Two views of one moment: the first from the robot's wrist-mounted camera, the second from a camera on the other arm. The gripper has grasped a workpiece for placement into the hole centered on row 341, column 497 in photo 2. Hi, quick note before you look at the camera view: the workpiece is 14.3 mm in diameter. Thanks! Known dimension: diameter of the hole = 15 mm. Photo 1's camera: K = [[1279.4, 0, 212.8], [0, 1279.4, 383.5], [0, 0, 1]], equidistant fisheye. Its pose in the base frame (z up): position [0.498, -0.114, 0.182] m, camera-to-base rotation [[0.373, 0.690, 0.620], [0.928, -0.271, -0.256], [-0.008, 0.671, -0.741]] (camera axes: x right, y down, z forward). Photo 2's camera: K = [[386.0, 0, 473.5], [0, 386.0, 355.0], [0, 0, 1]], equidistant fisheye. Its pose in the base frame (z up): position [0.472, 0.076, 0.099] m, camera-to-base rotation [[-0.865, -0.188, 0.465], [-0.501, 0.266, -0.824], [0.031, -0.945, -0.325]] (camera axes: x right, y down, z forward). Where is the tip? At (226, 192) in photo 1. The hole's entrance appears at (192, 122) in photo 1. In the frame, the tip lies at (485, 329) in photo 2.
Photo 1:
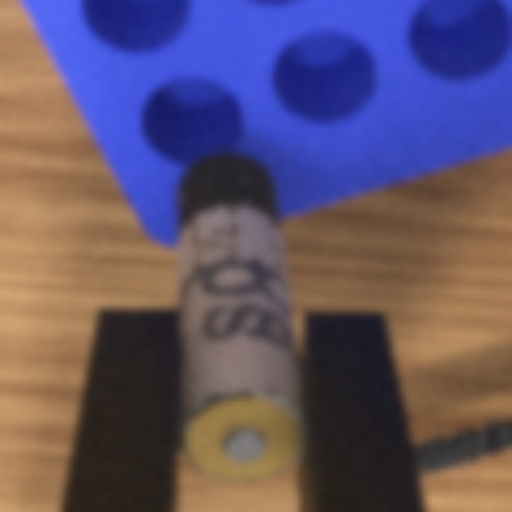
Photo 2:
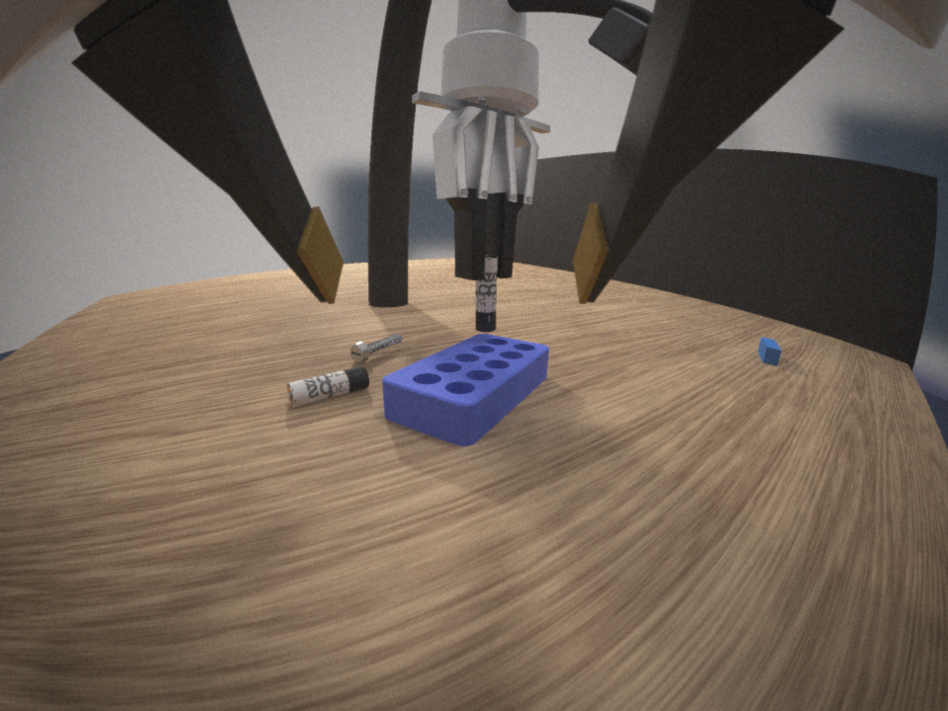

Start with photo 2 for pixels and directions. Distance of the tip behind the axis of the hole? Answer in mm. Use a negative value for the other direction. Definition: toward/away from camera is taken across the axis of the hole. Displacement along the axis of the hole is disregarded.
2.1
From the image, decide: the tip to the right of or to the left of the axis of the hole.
left
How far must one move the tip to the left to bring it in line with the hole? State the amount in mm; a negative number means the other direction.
-8.4
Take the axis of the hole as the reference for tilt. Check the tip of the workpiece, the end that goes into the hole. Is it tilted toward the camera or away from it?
Away from it
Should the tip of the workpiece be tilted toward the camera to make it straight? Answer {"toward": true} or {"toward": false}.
{"toward": true}
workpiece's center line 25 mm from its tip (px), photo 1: (234, 302)
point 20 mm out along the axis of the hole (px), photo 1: (188, 199)
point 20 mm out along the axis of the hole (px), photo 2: (498, 313)
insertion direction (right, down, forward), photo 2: [-0.03, 0.95, 0.32]
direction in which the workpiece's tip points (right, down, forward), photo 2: [0.00, 0.94, 0.35]
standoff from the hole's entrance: 7.8 mm
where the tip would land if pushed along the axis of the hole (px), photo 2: (485, 340)
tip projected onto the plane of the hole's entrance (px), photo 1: (226, 163)
